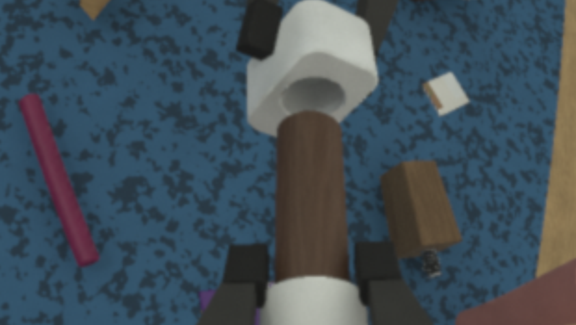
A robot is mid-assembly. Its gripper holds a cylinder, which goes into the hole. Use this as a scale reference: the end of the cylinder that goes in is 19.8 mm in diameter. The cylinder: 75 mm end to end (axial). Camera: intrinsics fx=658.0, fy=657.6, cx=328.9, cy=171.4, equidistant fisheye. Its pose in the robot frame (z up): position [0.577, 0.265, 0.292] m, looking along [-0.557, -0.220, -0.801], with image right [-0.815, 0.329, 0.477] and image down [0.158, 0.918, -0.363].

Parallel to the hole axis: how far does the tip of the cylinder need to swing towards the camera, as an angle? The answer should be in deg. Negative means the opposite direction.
1
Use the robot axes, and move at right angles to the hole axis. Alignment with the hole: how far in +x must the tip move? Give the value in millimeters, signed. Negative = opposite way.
-2.1
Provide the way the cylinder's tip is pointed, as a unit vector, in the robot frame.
[-0.43, -0.88, -0.20]
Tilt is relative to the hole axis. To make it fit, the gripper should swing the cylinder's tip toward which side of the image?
Left
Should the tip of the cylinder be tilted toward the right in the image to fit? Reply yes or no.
no
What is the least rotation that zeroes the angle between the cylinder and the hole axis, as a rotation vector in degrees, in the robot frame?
[0, -1, 3]
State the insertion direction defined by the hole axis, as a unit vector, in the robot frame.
[-0.39, -0.90, -0.21]
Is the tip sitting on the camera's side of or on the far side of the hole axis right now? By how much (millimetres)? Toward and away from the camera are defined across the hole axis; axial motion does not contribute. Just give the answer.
camera's side, 1.1 mm
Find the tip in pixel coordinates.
(309, 127)
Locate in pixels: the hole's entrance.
(313, 100)
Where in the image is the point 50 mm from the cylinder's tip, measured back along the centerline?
(312, 273)
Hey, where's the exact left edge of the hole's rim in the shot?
(281, 102)
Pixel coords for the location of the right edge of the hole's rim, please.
(344, 97)
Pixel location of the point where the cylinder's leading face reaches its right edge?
(334, 126)
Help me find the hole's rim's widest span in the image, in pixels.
63 px
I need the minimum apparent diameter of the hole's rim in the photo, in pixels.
41 px
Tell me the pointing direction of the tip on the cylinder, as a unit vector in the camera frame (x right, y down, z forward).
[-0.03, -0.80, 0.60]
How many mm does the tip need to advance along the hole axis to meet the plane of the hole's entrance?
12.1 mm
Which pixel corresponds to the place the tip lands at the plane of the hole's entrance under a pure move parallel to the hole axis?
(306, 98)
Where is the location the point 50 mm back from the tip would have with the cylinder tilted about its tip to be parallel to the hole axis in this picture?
(320, 274)
